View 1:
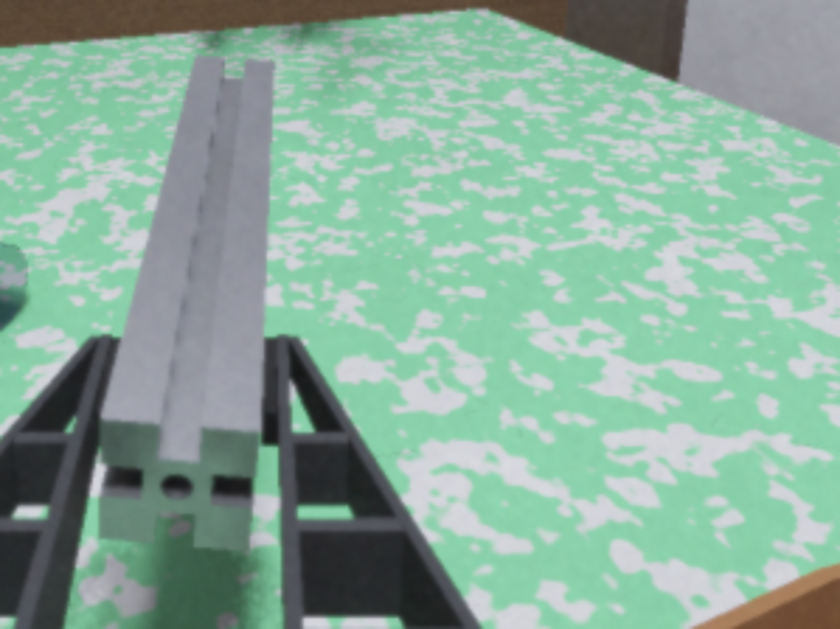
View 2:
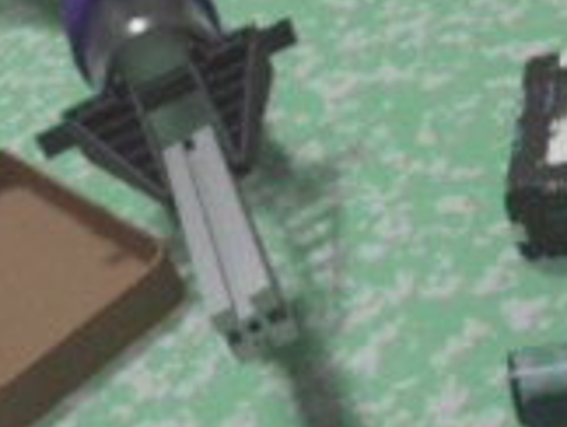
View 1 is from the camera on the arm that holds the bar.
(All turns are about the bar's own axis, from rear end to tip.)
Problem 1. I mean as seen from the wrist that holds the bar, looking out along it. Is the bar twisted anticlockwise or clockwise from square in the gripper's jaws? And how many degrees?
4 degrees clockwise
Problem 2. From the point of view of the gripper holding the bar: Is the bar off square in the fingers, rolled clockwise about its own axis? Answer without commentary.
Yes
